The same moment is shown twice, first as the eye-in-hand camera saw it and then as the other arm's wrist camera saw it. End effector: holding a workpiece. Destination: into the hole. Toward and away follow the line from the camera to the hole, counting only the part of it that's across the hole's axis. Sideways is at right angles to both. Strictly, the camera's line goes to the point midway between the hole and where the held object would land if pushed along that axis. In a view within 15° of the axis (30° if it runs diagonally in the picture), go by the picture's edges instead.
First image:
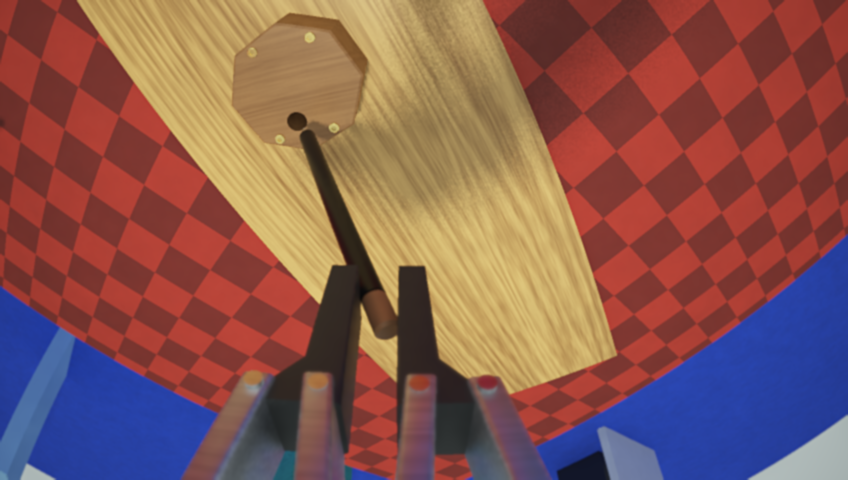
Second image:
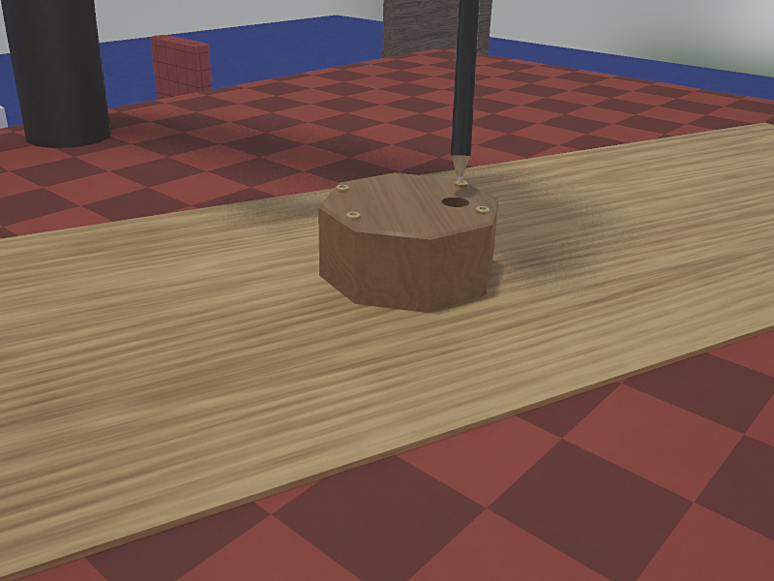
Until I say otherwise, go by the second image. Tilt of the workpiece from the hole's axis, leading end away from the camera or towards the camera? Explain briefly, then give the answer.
If it were straight, the workpiece would be seen about 71° from end-on
It's seen about 91° from end-on
Its tail end leans 91 - 71 = 20° away from the camera, so its leading end points towards the camera
So: towards
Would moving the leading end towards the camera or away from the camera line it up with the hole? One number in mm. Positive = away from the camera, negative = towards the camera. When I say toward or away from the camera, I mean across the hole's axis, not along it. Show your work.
The second image: leading end at (459, 183), hole at (455, 202)
The first image: leading end at (304, 128), hole at (297, 121)
Let g be the gap along the axis, d the offset away from the second image's camera, and s the offset to the right in the second image
s ≈ 1.0 mm
In the second image it looks 7.8 mm out along the axis: 0.94 g + 0.34 d = 7.8
In the first image it looks 5.2 mm across the axis (right is positive): 0.9 d + 0.44 s = 5.2
Solving: g = 6.4 mm, d = 5.3 mm
So: -5.3
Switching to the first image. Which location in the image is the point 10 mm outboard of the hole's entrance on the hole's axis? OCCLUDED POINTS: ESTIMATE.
(293, 128)
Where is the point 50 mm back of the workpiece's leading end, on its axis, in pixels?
(320, 171)
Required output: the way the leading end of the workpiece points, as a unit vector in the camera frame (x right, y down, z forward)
[-0.37, -0.59, 0.72]
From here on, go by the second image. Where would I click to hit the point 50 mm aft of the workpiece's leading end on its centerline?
(465, 61)
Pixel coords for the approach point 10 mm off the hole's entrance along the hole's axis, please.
(457, 179)
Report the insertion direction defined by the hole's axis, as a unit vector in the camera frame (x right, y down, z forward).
[-0.02, 0.89, 0.45]
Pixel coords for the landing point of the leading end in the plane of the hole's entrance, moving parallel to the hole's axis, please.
(458, 197)
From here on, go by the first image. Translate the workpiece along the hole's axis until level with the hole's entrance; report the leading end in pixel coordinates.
(306, 123)
